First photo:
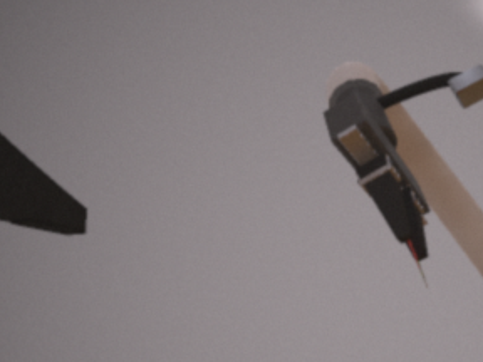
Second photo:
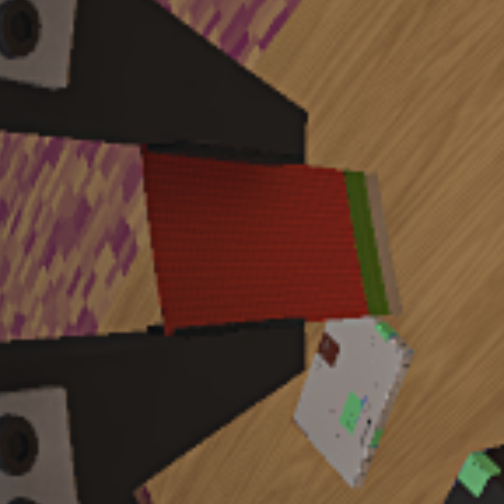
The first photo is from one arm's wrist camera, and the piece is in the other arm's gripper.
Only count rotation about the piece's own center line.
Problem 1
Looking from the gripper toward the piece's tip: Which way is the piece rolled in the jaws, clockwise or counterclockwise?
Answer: counterclockwise
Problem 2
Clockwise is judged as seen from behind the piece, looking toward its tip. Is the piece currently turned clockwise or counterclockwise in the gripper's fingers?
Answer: counterclockwise
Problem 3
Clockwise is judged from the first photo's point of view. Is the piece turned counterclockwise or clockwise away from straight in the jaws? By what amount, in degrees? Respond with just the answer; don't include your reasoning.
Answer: clockwise, 14.3 degrees
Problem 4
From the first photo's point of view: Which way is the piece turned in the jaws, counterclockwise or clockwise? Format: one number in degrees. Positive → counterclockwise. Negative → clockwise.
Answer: -14.3
